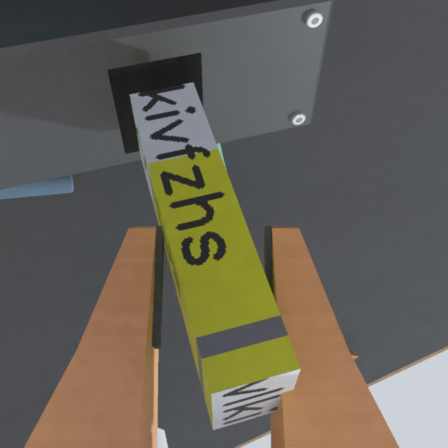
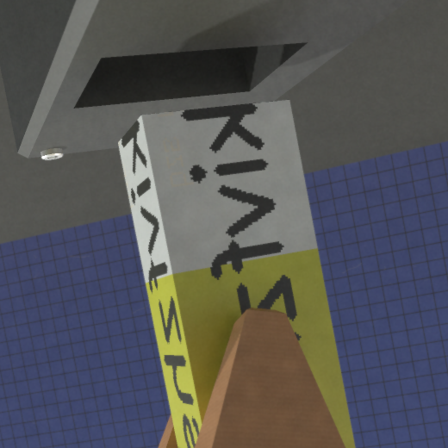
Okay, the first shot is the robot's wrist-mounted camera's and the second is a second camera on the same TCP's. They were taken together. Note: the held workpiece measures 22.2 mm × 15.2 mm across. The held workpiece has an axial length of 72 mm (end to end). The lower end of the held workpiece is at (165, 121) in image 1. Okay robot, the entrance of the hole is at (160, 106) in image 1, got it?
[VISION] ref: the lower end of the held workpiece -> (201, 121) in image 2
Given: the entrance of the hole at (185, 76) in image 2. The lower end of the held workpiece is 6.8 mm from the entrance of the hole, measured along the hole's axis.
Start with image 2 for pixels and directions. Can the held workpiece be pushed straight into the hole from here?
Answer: Yes. It's lined up and straight, so push it straight in.
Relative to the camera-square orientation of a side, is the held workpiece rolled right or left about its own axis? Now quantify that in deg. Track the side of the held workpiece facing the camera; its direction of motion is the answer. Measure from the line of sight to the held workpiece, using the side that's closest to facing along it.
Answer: Right, 21°
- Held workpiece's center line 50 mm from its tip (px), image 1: (219, 295)
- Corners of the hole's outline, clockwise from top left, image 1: (107, 69), (201, 52), (204, 137), (125, 154)
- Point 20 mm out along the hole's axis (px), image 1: (178, 163)
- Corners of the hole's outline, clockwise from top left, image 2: (101, 57), (308, 42), (249, 91), (73, 108)
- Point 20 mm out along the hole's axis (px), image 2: (211, 210)
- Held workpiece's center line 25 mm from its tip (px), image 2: (233, 287)
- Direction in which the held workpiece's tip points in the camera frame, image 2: [-0.19, -0.98, -0.03]
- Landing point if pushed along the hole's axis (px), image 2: (192, 76)
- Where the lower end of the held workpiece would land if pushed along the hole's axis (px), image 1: (159, 103)
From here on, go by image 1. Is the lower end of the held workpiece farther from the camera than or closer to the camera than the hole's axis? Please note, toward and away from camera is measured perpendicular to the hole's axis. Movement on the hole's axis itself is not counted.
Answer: Closer
